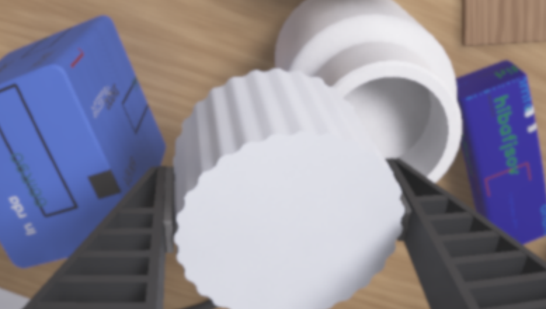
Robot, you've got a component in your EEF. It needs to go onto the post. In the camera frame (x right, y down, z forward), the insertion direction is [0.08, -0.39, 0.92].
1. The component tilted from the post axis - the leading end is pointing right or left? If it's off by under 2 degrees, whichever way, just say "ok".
left
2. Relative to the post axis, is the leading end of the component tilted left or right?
left
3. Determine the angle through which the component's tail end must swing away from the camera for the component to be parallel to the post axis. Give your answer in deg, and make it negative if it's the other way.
-5
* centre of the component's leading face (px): [270, 158]
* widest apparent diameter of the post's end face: 150 px
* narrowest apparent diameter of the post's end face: 134 px
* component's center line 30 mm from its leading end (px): [292, 235]
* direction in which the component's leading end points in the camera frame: [-0.04, -0.44, 0.89]
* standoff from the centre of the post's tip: 11.3 mm
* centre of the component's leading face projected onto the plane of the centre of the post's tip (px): [269, 139]
